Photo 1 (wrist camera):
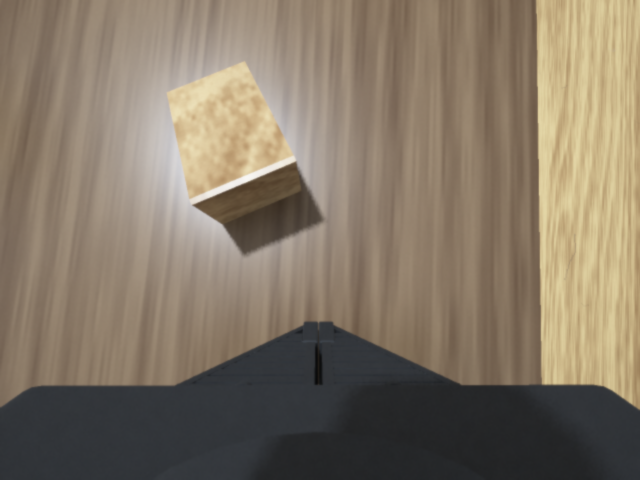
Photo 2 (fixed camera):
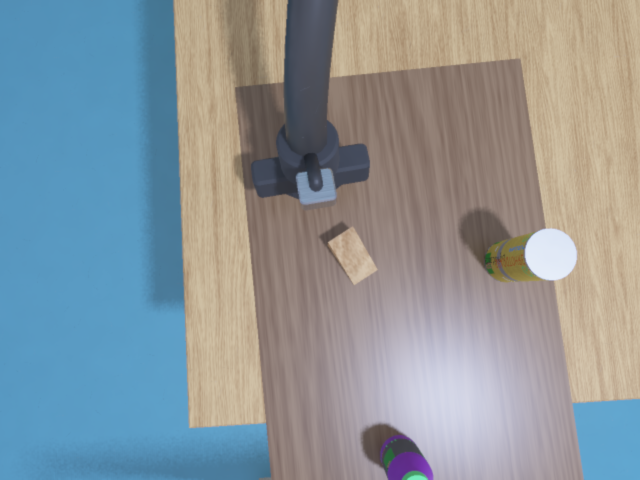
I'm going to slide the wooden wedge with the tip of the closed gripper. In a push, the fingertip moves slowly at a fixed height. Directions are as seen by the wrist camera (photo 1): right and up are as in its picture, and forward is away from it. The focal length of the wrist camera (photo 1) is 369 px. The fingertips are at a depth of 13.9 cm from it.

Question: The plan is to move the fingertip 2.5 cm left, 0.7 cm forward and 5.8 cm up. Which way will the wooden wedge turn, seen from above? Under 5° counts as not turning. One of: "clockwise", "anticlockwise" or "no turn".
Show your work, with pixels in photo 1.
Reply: The push goes from (318, 341) to (254, 190).
In photo 1, it goes mostly up.
The center of mass is at (235, 149). Projected to the push's height, it's at (237, 153).
The push's line passes through the center of mass.
Pushing up, through the center of mass, slides it with almost no turn.
Answer: no turn
